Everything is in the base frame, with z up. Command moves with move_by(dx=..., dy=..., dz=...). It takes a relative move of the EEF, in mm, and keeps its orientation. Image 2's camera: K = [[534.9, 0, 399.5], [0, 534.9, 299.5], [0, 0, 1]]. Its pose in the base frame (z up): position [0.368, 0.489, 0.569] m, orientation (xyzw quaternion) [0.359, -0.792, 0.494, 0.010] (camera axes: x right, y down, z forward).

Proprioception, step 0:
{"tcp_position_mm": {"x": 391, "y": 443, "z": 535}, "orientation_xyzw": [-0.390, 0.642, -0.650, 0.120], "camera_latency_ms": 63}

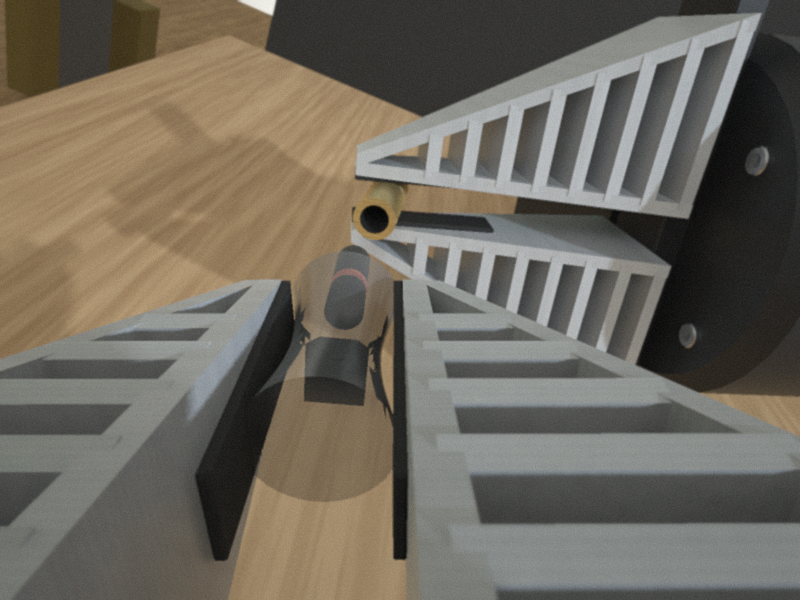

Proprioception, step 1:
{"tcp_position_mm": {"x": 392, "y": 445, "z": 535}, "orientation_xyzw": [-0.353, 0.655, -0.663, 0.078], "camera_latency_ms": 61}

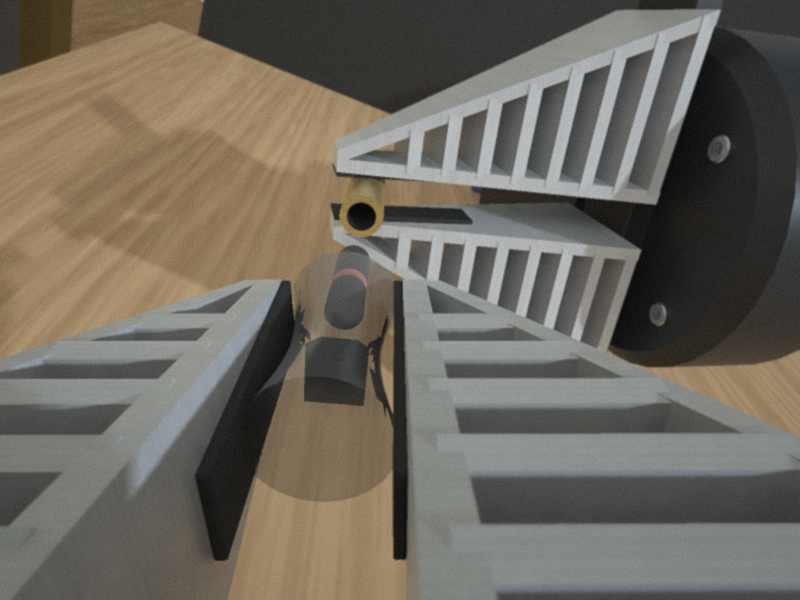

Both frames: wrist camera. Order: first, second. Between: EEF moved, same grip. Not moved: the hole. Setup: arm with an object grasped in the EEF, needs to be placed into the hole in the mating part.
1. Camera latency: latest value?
61 ms

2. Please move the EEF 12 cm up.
move_by(dx=0, dy=0, dz=120)

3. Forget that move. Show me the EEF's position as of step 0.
{"x": 391, "y": 443, "z": 535}

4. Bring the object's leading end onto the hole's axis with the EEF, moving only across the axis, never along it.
move_by(dx=0, dy=0, dz=0)
